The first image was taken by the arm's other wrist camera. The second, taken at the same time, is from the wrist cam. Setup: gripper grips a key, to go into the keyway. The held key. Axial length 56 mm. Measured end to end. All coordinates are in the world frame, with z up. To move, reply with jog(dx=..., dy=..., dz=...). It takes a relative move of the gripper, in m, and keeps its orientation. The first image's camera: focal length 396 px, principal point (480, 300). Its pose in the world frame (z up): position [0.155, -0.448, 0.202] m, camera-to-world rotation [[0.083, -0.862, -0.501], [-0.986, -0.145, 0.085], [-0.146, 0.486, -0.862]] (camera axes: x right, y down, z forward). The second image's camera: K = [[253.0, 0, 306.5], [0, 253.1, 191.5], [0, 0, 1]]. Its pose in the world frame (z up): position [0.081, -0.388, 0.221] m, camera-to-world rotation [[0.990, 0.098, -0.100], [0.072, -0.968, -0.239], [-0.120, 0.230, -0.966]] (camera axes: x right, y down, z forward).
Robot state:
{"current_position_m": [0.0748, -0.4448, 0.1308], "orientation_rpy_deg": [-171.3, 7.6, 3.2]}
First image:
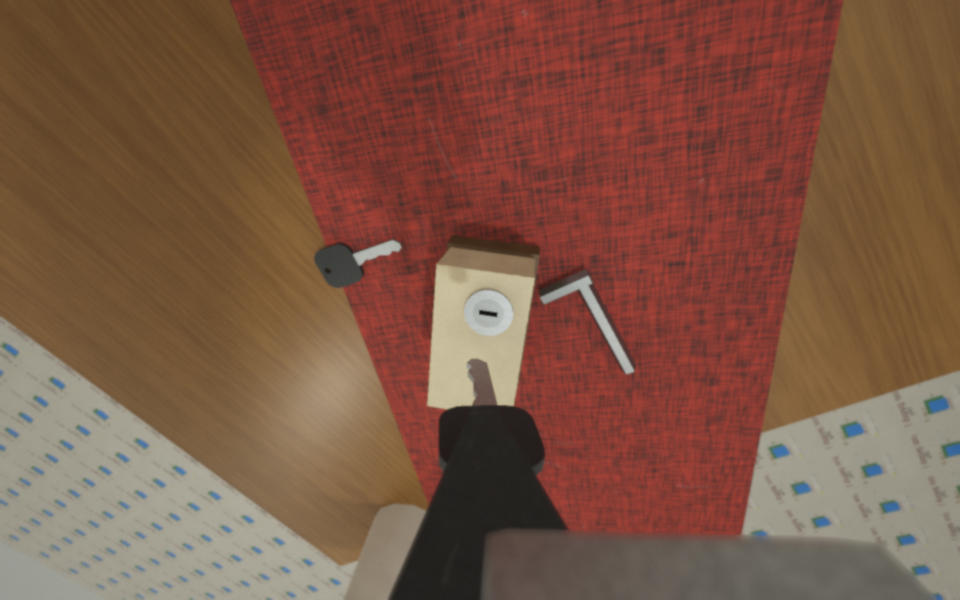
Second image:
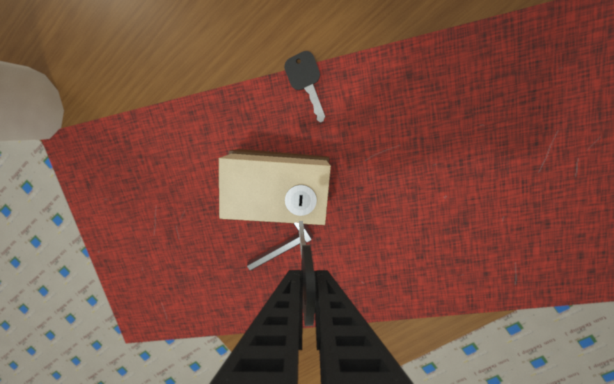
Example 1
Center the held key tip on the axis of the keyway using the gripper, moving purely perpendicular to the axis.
jog(dx=-0.0001, dy=0.0001, dz=0.0000)
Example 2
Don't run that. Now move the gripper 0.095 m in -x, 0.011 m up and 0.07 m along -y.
jog(dx=-0.0950, dy=-0.0700, dz=0.0110)
